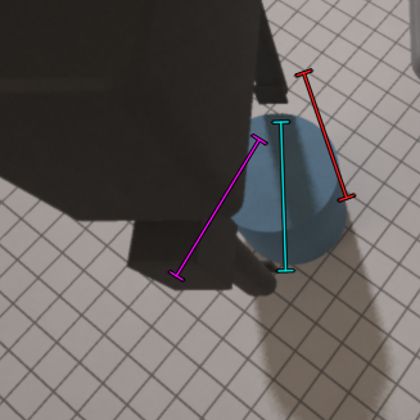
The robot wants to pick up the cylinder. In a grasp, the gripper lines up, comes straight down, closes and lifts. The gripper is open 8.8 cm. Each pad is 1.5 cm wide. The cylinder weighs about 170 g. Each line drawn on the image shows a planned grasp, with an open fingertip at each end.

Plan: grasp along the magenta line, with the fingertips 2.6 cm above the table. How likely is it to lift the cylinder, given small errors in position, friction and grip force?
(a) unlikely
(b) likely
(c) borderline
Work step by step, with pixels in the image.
Open fingertips: (176, 275) and (259, 139)
Way in: clear.
The fingers overlap it by 3.6 cm from their tips.
They only catch its edge, so the first finger pushes it aside.
Answer: a
